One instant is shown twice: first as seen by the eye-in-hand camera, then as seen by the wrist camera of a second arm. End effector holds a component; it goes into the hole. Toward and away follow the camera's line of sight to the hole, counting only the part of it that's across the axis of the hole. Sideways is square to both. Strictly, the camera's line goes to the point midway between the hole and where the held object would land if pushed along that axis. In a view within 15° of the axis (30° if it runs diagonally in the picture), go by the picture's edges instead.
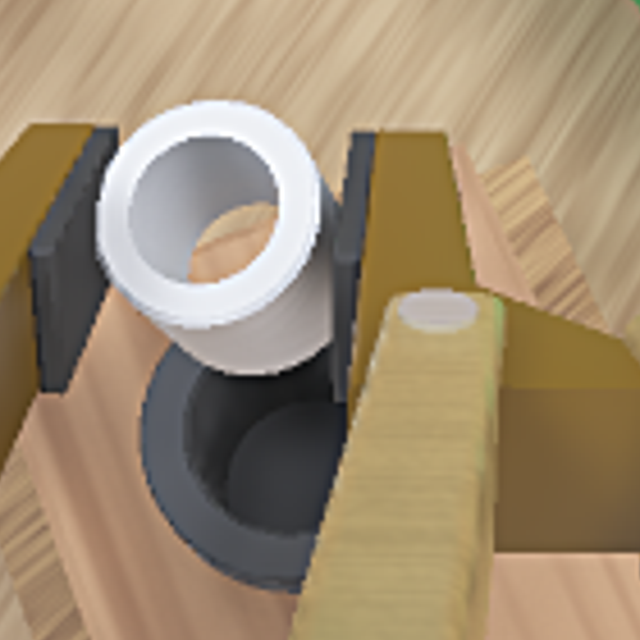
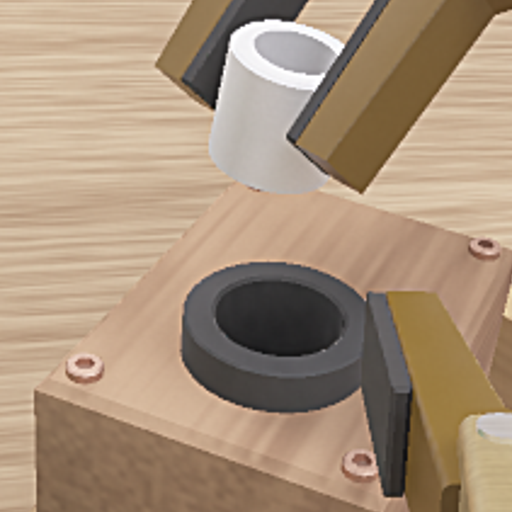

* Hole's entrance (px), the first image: (290, 428)
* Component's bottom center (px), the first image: (256, 271)
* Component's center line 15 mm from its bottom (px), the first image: (208, 215)
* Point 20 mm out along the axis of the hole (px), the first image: (266, 372)
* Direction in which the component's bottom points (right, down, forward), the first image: [0.08, 0.30, 0.95]
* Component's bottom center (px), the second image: (270, 157)
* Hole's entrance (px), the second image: (280, 314)
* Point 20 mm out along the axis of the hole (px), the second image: (293, 204)
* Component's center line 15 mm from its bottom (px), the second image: (293, 62)
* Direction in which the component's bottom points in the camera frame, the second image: [-0.23, 0.74, 0.63]
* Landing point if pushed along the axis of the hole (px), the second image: (252, 327)
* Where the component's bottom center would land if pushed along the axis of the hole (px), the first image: (292, 370)

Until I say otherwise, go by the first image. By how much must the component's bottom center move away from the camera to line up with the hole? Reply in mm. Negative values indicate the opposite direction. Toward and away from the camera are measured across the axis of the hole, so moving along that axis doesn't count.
-5

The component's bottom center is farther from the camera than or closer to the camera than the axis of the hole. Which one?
Farther

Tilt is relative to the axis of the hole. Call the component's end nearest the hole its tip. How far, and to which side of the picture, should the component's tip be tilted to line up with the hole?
7° to the left
